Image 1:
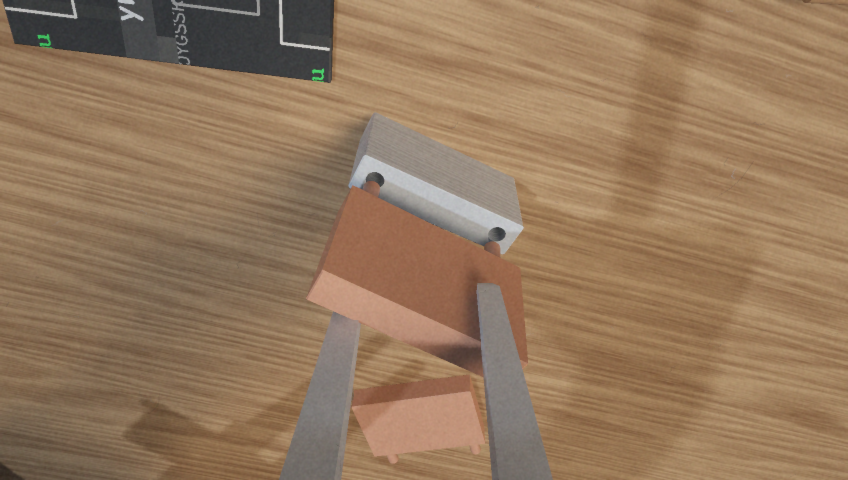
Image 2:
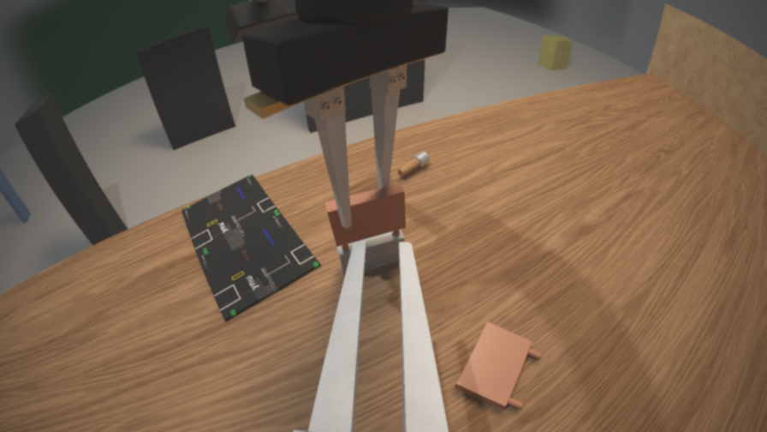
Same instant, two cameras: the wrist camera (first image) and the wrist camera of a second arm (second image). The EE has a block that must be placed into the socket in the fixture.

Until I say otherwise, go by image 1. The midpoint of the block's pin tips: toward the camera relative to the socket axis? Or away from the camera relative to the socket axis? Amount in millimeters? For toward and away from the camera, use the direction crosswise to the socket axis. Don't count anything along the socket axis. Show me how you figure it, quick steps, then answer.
Image 1: leading end at (433, 217), socket at (437, 208)
Image 2: leading end at (371, 242), socket at (370, 240)
Let g be the gap along the axis, d the offset away from image 1's camera, and s the offset to the right in image 1
s ≈ -1.3 mm
In image 1 it looks 3.3 mm out along the axis: 0.55 g + 0.84 d + 0.01 s = 3.3
In image 2 it looks -1.4 mm out along the axis: 0.65 g - 0.59 d + 0.49 s = -1.4
Solving: g = 1.5 mm, d = 3.0 mm
Answer: Away, 3.0 mm
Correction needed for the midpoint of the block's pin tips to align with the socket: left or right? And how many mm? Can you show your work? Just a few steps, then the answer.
Leading end at (433, 217), socket at (437, 208)
Gap along the axis ≈ 1.5 mm
Pushed straight in, it lands at (433, 215)
Its miss has a component of 4.0 px left
Scale that way ≈ 3.0 px/mm
Offset = 4.0 / 3.0 = 1.3 mm
Answer: Right, 1.3 mm
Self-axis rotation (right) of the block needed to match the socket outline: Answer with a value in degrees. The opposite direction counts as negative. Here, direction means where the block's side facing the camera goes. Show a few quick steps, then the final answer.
Across its leading end, its midline runs from (364, 183) to (498, 250)
Matched to the socket, that would run from (363, 184) to (499, 249)
So it's rolled about 1° right
Answer: -1
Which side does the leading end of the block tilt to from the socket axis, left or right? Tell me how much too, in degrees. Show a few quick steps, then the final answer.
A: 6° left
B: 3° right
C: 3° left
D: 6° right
Leading end at (433, 217)
50 mm back along its center line: (420, 321)
If it were straight, that would be at (430, 323)
The difference has a component of 10.3 px left
At about 3.78 px/mm, that's 10.3 / 3.78 = 2.7 mm
Its tail end leans asin(2.7 / 50) = 3° that way, so its leading end points right
Answer: B
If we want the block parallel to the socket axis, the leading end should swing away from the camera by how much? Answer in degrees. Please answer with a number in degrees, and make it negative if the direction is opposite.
-1
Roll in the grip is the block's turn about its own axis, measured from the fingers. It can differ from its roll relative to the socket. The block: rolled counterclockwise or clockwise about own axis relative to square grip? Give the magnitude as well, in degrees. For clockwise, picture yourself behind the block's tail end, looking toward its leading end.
Clockwise, 27°
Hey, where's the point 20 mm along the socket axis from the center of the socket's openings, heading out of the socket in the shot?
(437, 243)
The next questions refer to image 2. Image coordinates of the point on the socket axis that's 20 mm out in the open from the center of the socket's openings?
(369, 224)
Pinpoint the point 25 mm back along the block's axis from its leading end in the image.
(368, 222)
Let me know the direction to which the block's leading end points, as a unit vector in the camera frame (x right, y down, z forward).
[0.07, 0.68, 0.73]
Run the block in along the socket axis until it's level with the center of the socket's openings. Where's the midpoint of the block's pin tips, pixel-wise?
(371, 243)
